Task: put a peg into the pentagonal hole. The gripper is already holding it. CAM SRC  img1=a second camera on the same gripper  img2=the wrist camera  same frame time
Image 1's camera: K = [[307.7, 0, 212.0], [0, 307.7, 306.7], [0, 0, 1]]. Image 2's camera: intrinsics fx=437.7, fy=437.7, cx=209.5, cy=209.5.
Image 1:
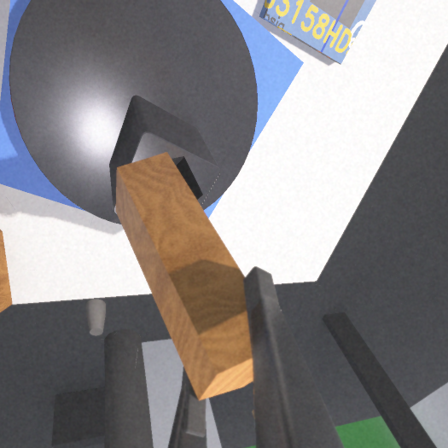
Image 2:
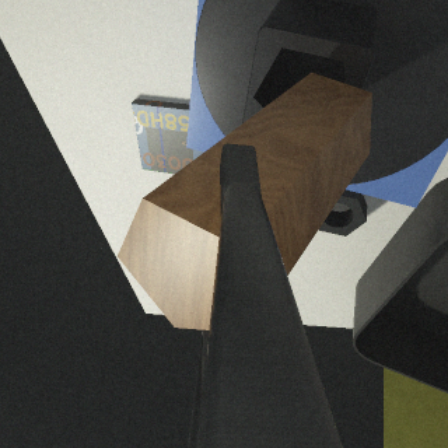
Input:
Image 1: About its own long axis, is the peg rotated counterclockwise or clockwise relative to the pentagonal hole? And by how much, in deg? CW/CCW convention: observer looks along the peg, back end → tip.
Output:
0°
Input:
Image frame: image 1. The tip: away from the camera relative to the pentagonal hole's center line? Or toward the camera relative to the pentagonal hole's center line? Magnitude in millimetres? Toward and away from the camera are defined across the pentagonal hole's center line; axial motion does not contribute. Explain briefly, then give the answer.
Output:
Image 1: tip at (149, 189), pentagonal hole at (166, 191)
Image 2: tip at (328, 121), pentagonal hole at (302, 94)
Let g be the gap along the axis, d the offset away from image 1's camera, and s the offset to the right in image 1
s ≈ -7.7 mm
In image 1 it looks -3.0 mm out along the axis: 0.5 g + 0.87 d + 0.04 s = -3.0
In image 2 it looks 6.7 mm out along the axis: 0.42 g - 0.68 d + 0.6 s = 6.7
Solving: g = 11.4 mm, d = -9.6 mm
=> Toward, 9.6 mm
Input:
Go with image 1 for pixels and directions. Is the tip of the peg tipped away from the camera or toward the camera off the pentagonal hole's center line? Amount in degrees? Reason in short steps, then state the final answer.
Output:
Tip at (149, 189)
50 mm back along its center line: (192, 270)
If it were straight, that would be at (166, 260)
The difference has a component of 19.7 px away from the camera
At about 1.99 px/mm, that's 19.7 / 1.99 = 9.9 mm
Its back end leans asin(9.9 / 50) = 11° that way, so its tip points toward the camera
=> Toward, 11°
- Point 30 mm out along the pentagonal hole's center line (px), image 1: (177, 225)
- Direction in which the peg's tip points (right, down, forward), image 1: [-0.43, -0.80, 0.43]
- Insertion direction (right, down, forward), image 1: [-0.25, -0.75, 0.62]
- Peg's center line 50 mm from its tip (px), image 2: (270, 182)
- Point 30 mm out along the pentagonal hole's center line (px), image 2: (289, 131)
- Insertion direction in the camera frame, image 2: [0.29, -0.62, 0.73]
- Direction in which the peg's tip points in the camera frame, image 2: [0.52, -0.49, 0.70]
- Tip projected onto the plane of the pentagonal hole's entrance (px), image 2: (330, 108)
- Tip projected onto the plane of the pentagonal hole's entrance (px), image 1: (146, 177)
